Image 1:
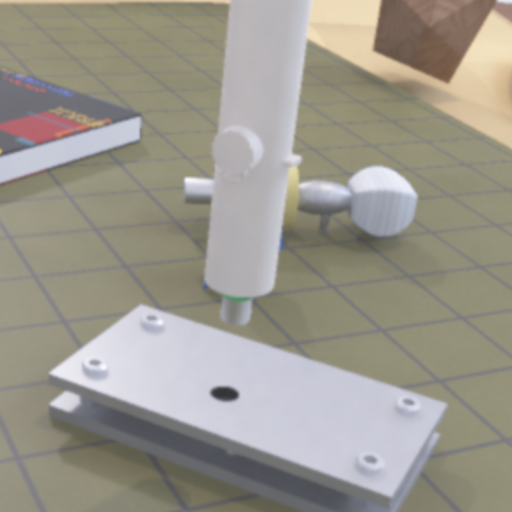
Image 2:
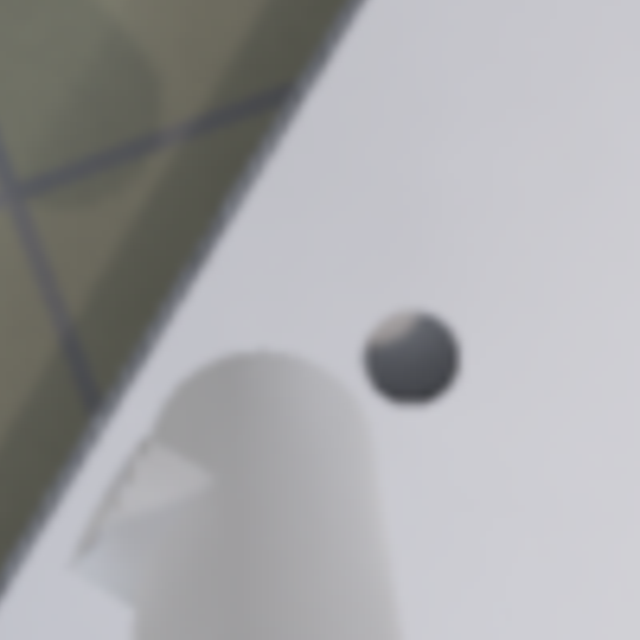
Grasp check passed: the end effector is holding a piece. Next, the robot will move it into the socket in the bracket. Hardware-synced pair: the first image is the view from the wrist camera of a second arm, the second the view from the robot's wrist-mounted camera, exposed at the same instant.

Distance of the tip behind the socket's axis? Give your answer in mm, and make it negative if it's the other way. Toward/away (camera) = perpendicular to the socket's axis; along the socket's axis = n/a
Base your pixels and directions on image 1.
-8
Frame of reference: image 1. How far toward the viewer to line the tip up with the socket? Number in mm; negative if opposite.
-8
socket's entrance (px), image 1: (224, 393)
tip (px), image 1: (235, 318)
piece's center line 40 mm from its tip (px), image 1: (265, 46)
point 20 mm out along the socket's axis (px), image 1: (236, 286)
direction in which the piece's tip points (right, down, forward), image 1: [-0.09, 0.83, 0.55]
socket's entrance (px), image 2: (411, 358)
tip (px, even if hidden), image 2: (260, 429)
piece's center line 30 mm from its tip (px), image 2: (265, 611)
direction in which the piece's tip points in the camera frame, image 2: [-0.02, -0.15, 0.99]
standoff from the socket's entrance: 18 mm
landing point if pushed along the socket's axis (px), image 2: (257, 343)
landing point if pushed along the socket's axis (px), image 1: (223, 419)
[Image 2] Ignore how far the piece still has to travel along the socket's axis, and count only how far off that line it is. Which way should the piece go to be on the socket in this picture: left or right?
right
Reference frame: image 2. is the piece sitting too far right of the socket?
no
